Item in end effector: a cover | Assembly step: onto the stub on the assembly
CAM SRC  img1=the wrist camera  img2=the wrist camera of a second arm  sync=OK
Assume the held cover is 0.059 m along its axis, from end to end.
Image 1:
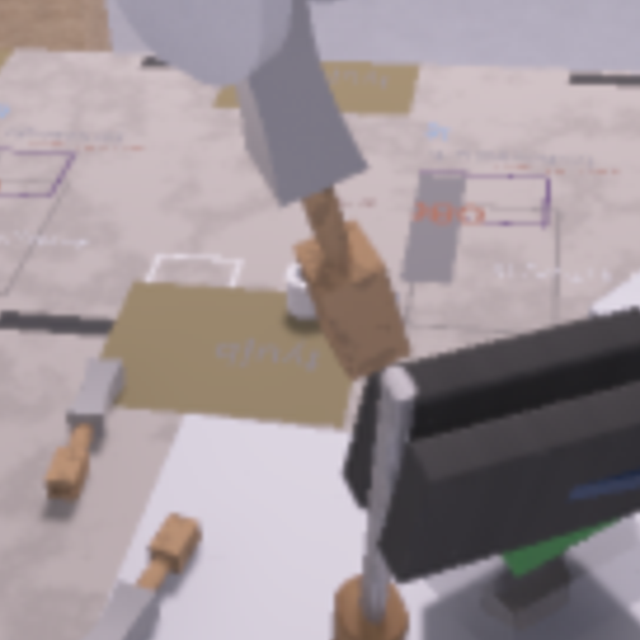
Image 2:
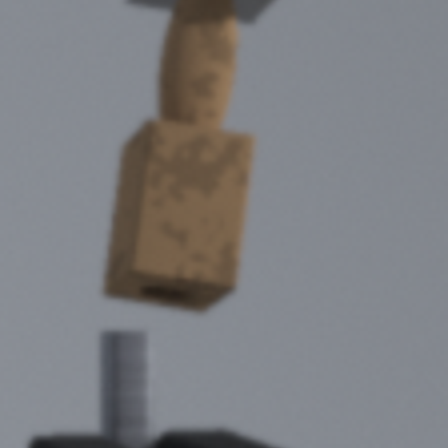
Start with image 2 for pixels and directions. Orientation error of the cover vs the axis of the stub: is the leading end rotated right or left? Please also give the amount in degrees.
7.0 degrees left

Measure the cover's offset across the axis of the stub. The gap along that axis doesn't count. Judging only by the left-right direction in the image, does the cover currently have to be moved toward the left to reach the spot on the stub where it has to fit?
Yes

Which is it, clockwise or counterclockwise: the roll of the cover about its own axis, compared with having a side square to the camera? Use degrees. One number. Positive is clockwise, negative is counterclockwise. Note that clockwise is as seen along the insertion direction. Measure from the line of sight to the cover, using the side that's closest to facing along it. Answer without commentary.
-17.0

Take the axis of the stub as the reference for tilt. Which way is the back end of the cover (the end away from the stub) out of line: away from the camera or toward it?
Away from the camera

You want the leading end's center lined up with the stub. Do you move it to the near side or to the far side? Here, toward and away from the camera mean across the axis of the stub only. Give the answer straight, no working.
near side

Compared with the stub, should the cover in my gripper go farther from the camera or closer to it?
It should go closer to the camera.

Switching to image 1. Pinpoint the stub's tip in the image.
(399, 382)

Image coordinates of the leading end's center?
(367, 343)

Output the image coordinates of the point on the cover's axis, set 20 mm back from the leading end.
(328, 227)

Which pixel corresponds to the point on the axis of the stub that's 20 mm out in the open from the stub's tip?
(411, 279)

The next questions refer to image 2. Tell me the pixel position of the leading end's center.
(167, 293)

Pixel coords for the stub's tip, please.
(127, 330)

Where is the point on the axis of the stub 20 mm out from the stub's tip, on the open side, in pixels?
(127, 115)

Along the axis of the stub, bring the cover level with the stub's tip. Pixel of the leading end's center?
(167, 329)

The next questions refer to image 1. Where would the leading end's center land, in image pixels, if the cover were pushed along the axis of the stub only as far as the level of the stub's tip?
(365, 360)

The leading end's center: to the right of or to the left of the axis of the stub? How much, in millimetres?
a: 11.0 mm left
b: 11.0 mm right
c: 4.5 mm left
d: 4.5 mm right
c

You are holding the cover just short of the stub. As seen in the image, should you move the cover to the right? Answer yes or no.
Yes
